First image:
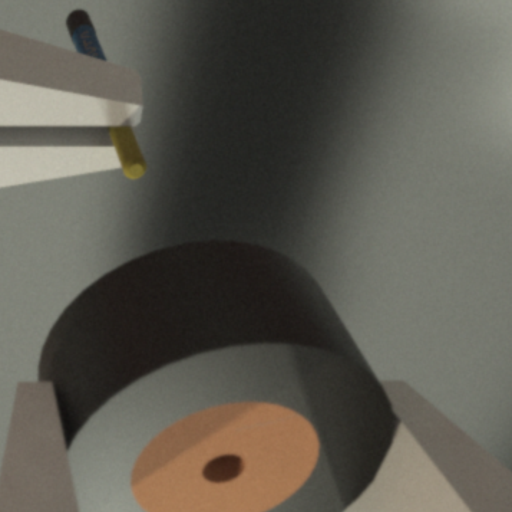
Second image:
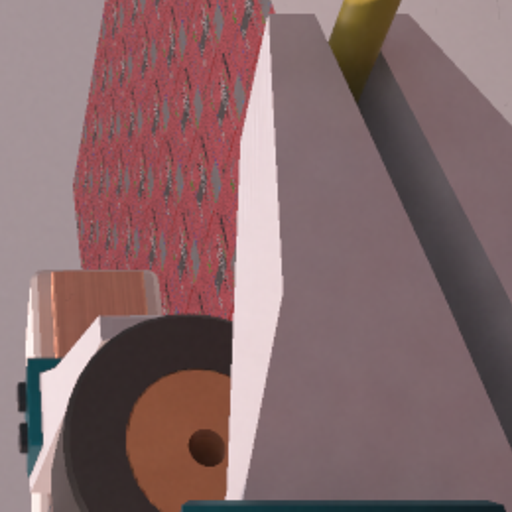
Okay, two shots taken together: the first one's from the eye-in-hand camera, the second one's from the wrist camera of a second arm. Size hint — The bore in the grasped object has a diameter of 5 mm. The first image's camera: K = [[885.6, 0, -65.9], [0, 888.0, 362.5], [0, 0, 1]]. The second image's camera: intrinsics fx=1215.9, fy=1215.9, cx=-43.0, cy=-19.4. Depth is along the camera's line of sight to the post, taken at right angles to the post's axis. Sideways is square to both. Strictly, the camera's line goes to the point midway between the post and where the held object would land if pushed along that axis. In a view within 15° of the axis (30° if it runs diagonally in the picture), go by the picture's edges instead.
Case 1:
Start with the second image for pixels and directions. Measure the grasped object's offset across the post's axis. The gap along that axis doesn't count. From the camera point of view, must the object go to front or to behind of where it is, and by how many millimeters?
To behind, 3.3 mm
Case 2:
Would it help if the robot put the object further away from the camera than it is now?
Yes
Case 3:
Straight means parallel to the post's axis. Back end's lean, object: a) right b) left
b
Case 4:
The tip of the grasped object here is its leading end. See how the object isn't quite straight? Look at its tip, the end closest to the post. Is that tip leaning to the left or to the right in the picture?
Right
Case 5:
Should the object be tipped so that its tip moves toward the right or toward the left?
Its tip should move toward the left.
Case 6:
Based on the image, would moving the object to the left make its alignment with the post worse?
No
